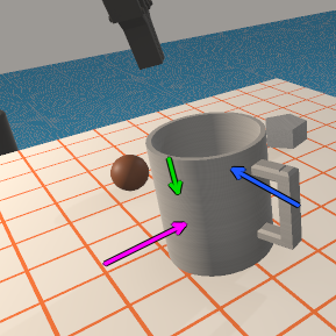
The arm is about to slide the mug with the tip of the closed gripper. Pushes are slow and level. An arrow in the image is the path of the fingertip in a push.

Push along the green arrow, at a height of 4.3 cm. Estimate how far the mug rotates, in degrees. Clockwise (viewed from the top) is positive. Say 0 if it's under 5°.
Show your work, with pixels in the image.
The push goes from (168, 158) to (177, 192).
In the image, it goes mostly down.
The center of mass is at (222, 200). Projected to the push's height, it's at (221, 194).
The push's line passes left of the center of mass.
Pushing down, left of the center of mass, turns it counterclockwise.
Answer: -37
